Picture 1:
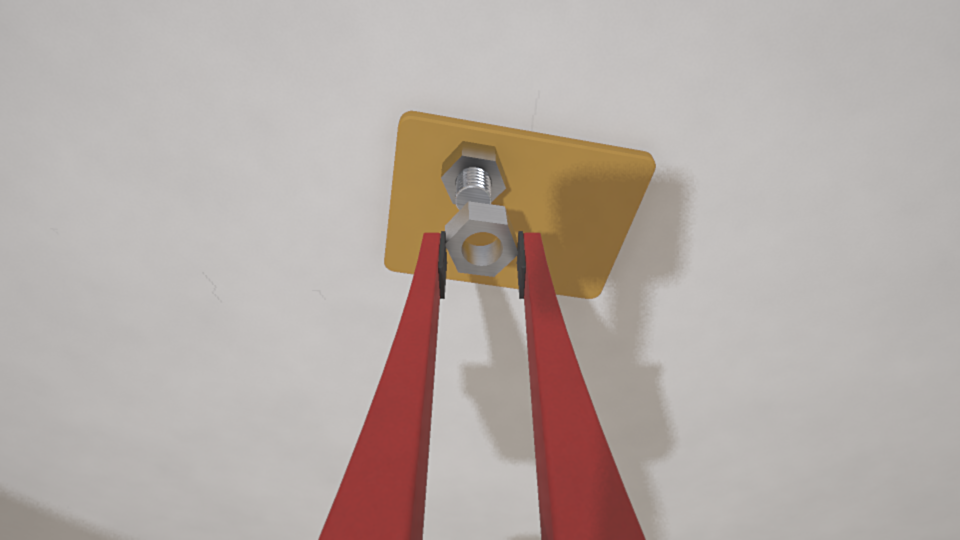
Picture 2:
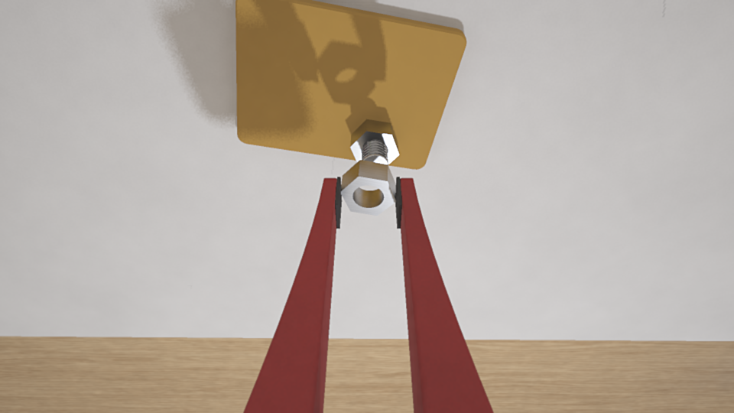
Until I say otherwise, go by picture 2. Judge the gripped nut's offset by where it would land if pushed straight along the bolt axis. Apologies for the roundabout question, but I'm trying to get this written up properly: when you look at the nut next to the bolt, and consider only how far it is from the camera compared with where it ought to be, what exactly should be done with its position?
Move it farther from the camera
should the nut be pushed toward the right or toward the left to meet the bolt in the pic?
toward the right
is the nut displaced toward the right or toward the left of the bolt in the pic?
toward the left
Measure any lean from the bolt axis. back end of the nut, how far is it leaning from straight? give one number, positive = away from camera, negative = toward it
+3°
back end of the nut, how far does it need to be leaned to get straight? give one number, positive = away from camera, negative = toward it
-3°
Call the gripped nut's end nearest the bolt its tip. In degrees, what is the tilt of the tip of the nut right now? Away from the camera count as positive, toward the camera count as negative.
-3°
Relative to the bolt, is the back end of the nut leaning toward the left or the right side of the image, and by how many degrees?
Toward the left side, 3 degrees
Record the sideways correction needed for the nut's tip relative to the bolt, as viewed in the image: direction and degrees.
Left, 3°
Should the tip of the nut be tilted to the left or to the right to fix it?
The tip should be tilted to the left.
